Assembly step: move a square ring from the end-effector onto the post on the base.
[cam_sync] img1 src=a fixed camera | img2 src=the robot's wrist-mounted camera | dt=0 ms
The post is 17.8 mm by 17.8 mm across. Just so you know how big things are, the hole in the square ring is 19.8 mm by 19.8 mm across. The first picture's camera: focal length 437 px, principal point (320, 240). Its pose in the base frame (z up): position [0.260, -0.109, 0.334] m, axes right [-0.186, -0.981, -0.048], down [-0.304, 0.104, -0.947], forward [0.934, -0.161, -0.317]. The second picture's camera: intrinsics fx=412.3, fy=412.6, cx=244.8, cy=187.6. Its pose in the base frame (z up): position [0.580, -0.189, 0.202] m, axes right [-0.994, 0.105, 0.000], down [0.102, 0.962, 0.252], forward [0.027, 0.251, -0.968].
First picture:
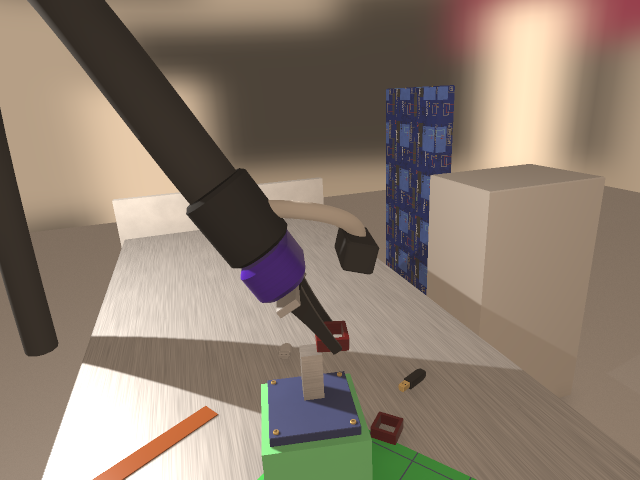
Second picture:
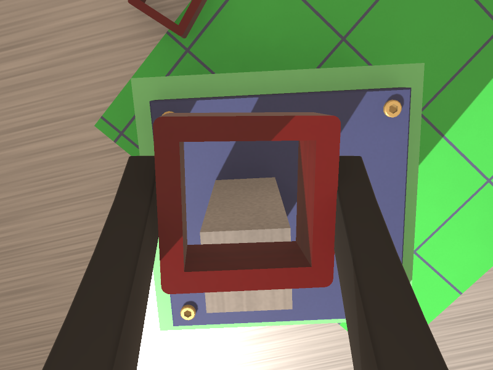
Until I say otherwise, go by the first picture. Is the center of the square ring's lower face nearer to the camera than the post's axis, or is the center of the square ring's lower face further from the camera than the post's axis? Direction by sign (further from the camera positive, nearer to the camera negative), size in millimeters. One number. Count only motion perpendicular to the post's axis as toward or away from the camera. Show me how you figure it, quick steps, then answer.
The first picture: leading end at (331, 341), post at (310, 350)
The second picture: leading end at (242, 189), post at (247, 271)
Let g be the gap along the axis, d the offset away from the first picture's camera, and s the offset to the right in the first picture
s ≈ 18.4 mm
In the first picture it looks 5.5 mm out along the axis: 0.84 g + 0.54 d - 0.02 s = 5.5
In the second picture it looks -0.8 mm across the axis (right is positive): -1.0 d + 0.06 s = -0.8
Solving: g = 5.8 mm, d = 1.9 mm
So: 1.9

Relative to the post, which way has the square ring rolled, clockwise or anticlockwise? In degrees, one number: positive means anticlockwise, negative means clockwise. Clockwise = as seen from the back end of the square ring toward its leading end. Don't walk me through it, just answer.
-3

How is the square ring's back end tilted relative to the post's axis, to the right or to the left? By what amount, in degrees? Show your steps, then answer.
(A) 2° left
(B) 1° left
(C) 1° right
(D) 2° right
Leading end at (331, 341)
10 mm back along its center line: (331, 332)
If it were straight, that would be at (331, 331)
The difference has a component of 0.4 px to the right
At about 1.18 px/mm, that's 0.4 / 1.18 = 0.3 mm
Its back end leans asin(0.3 / 10) = 2° that way, so its leading end points to the left
So: D

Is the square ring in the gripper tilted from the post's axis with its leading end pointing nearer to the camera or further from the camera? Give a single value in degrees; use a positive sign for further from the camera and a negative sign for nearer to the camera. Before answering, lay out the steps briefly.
If it were straight, the square ring would be seen about 58° from end-on
It's seen about 53° from end-on
Its back end leans 58 - 53 = 5° nearer to the camera, so its leading end points further from the camera
So: 5
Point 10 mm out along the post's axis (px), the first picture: (309, 339)
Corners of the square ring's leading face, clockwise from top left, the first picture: (314, 333), (345, 331), (349, 350), (317, 352)
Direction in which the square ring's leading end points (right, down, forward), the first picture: [0.01, 0.92, 0.40]
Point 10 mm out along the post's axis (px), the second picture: (247, 297)
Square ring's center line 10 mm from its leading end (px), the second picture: (247, 204)
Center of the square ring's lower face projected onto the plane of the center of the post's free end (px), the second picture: (242, 182)
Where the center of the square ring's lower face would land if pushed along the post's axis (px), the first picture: (331, 347)

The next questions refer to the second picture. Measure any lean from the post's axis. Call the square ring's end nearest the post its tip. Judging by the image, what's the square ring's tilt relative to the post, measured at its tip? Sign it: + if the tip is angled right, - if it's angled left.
-5°

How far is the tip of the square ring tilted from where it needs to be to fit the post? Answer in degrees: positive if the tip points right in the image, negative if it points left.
-5°
